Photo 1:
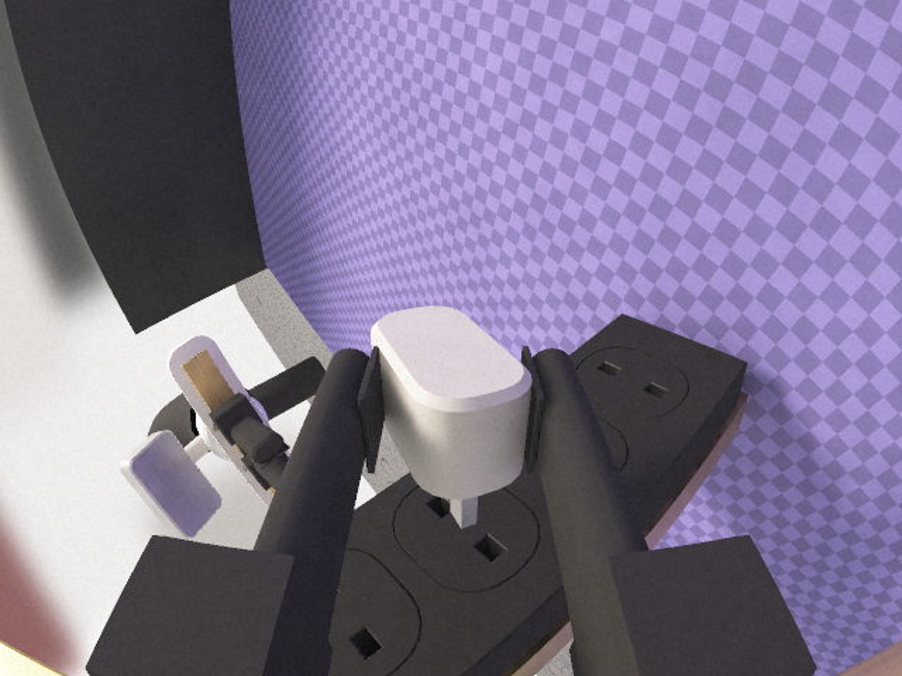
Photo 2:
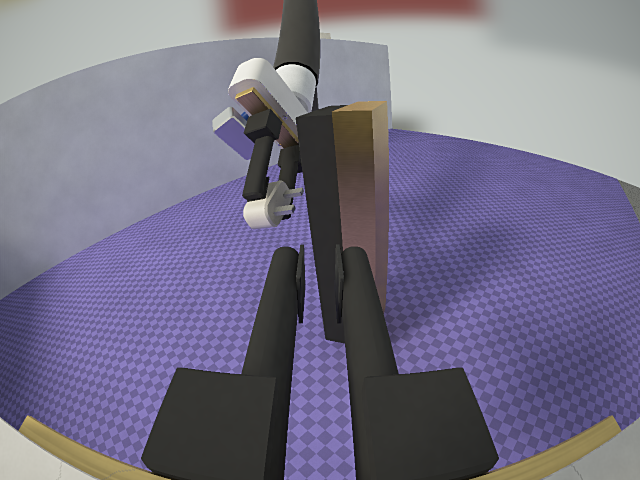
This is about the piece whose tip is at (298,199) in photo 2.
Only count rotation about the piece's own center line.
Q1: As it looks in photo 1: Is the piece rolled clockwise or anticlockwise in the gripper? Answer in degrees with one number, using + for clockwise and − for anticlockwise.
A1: -24
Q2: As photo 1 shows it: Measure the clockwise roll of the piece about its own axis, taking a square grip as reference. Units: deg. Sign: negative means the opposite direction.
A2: -24
